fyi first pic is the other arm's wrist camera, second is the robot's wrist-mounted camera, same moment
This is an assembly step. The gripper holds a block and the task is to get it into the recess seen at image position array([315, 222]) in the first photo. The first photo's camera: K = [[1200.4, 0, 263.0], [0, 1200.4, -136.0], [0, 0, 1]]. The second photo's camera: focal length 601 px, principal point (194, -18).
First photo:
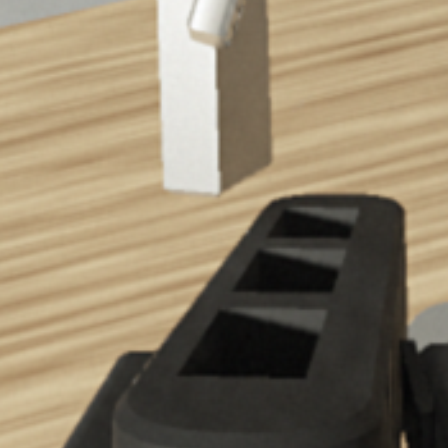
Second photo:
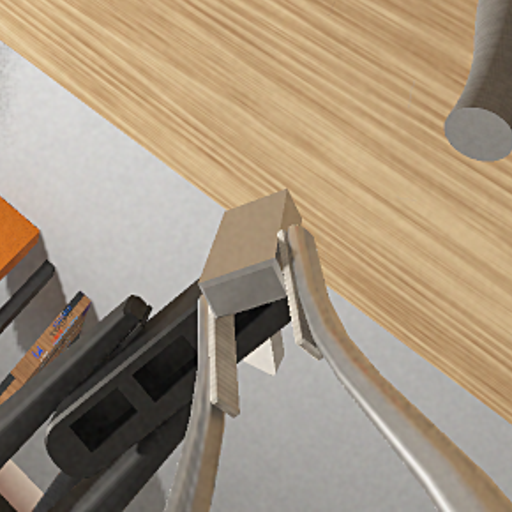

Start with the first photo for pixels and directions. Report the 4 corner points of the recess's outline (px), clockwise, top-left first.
(285, 207), (359, 208), (349, 238), (265, 237)

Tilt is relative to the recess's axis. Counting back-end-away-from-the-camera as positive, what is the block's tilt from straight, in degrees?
-6 degrees

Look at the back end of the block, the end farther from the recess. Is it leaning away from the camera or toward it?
Toward it

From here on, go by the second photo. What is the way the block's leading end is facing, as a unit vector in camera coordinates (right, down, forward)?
[0.23, -0.12, 0.97]

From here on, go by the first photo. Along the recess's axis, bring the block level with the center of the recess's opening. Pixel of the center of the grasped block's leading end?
(220, 188)

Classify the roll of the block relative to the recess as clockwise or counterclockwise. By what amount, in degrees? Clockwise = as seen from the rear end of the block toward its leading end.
17° clockwise

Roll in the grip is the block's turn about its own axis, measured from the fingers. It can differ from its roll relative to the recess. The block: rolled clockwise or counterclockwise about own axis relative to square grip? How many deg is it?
17° clockwise

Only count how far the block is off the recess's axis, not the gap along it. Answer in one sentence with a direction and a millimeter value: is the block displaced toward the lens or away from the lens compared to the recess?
It is displaced 27.2 mm away from the lens.

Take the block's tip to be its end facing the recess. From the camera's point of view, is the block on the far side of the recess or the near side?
The far side

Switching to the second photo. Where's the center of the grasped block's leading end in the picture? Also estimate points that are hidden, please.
(263, 213)

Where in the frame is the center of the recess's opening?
(235, 314)

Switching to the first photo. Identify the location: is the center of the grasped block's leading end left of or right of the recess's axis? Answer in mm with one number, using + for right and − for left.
-12.7

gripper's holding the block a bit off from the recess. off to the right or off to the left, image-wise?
to the left

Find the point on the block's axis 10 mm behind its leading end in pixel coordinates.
(218, 113)

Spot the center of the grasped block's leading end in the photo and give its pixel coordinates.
(220, 181)

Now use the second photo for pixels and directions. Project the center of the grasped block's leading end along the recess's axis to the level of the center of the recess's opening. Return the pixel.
(263, 211)

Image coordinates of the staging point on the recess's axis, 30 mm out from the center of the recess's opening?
(223, 395)
